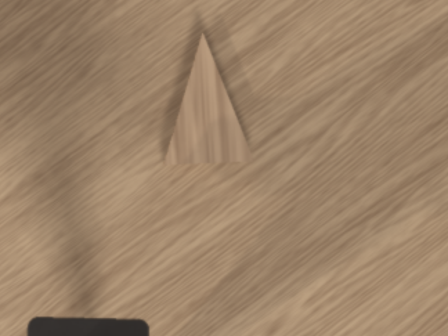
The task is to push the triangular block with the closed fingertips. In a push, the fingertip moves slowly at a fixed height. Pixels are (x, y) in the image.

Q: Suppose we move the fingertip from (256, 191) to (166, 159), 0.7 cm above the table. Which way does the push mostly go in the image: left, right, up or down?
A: left

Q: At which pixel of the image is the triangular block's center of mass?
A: (206, 119)

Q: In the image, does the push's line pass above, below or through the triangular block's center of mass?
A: Below it

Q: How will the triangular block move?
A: It slides, and turns clockwise by about 15° (seen from above).
